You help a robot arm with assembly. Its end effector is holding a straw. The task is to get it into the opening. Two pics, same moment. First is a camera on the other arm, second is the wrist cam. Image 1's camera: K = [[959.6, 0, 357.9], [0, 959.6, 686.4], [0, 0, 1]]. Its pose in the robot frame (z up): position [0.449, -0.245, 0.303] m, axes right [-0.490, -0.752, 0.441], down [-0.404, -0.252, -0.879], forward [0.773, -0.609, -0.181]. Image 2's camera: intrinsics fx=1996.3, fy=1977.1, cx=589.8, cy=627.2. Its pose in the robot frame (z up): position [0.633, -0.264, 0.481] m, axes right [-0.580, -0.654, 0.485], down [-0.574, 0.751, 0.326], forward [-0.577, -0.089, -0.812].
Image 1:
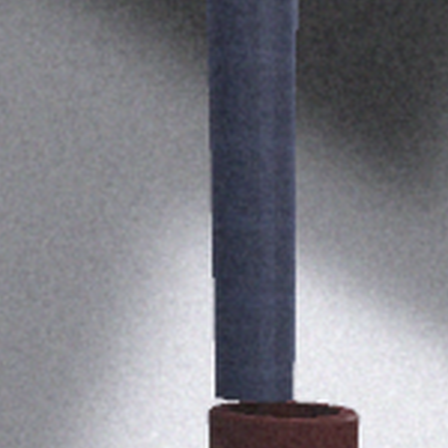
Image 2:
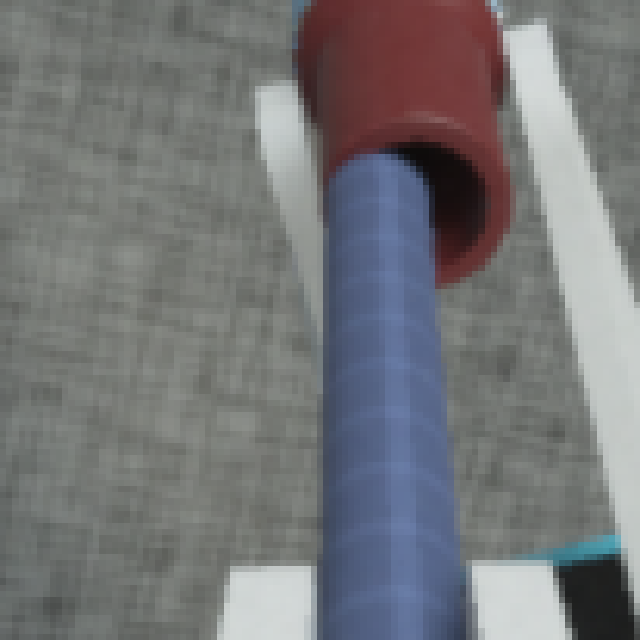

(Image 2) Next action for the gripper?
Tilt the straw's back end 3° farther from the camera, pivoting on its tip. Shift the straw 4 mm right. Then guide it straight in.
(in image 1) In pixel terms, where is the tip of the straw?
[255, 398]
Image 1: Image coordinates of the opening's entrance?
[284, 409]
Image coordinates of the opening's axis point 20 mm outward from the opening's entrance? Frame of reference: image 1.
[285, 225]
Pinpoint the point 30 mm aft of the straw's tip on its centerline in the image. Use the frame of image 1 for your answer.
[252, 115]
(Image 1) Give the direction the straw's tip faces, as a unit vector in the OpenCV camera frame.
[-0.03, 0.94, 0.35]
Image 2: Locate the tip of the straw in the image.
[376, 202]
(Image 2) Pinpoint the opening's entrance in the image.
[417, 207]
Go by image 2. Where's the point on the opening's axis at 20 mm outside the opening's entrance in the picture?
[428, 306]
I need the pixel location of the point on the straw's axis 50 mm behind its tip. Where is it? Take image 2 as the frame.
[386, 465]
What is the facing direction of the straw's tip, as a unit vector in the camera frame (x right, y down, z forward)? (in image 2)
[-0.10, -0.56, 0.82]
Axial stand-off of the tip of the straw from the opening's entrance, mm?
1 mm
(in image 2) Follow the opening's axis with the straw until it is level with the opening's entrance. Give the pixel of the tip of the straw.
[376, 198]
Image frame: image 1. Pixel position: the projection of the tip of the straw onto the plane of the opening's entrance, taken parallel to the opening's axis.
[255, 406]
